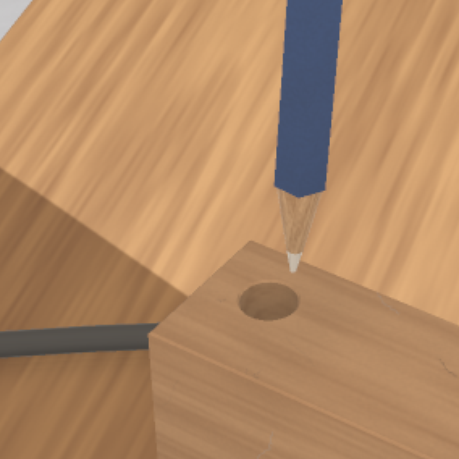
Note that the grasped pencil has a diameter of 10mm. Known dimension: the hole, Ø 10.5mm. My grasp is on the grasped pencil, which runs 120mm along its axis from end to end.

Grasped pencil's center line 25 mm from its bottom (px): (301, 162)
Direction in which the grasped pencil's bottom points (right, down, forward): [-0.06, 0.76, 0.65]
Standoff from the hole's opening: 3.0 mm
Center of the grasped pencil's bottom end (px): (293, 270)
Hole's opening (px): (268, 299)
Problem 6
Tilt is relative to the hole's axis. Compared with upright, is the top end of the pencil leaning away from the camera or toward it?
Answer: toward
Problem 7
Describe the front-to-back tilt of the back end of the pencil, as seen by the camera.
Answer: Leaning toward the camera
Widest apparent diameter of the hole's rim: 59 px
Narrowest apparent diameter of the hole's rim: 38 px
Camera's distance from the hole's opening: 34.9 cm
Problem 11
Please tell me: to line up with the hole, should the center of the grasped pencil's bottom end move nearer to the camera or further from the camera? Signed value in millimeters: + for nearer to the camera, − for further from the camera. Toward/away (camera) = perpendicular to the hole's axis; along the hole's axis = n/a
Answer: 4.3
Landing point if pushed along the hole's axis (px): (293, 283)
